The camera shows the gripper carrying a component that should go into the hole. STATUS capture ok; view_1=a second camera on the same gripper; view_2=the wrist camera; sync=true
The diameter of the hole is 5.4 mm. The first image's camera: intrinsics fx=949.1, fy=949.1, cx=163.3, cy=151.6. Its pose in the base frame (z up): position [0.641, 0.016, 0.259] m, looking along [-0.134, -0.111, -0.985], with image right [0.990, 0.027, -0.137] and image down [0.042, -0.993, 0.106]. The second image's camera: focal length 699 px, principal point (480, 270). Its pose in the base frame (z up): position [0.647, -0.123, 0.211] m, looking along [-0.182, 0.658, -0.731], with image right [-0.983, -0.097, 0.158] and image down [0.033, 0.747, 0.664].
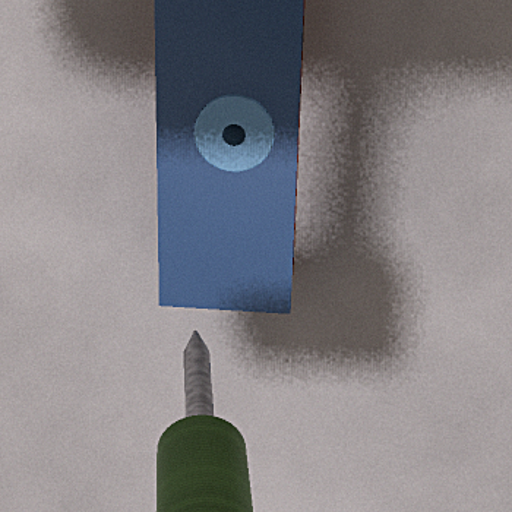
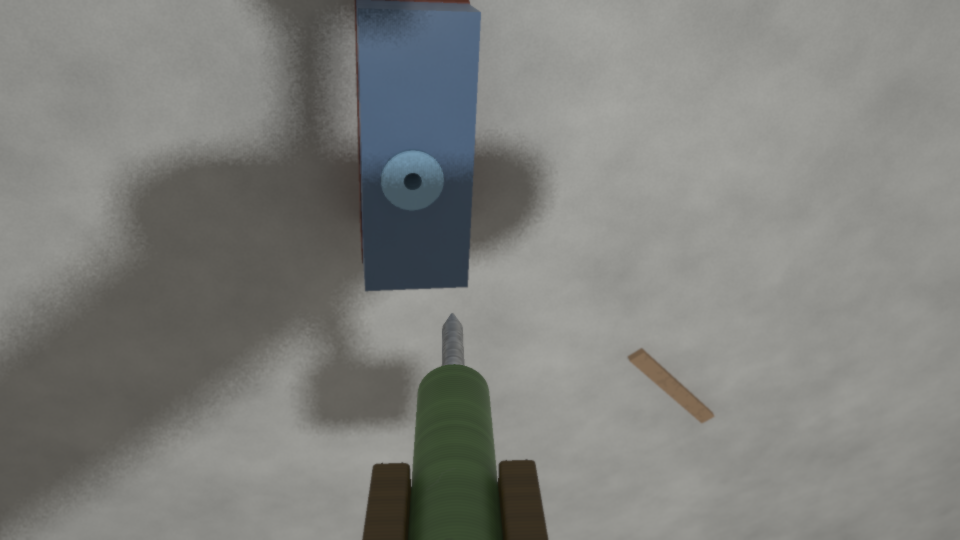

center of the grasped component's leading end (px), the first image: (195, 331)
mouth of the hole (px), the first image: (233, 135)
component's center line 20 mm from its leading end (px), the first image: (199, 415)
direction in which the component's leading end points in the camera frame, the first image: [0.00, -0.39, 0.92]
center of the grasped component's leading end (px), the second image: (452, 314)
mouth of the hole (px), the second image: (412, 181)
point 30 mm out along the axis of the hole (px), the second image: (423, 220)
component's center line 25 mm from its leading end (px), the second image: (453, 387)
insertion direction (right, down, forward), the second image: [-0.18, -0.45, 0.88]
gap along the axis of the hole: 82.4 mm
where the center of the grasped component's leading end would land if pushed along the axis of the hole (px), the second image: (412, 175)
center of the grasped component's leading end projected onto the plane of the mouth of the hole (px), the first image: (233, 143)
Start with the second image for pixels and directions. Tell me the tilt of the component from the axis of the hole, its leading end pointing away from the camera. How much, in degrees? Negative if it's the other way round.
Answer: 4
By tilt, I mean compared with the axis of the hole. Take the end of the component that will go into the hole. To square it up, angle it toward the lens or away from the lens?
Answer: Toward the lens
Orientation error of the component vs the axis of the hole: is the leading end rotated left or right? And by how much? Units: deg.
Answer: right, 7°
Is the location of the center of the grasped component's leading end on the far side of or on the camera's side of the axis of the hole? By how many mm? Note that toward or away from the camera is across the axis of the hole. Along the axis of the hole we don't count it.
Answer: camera's side, 1.9 mm
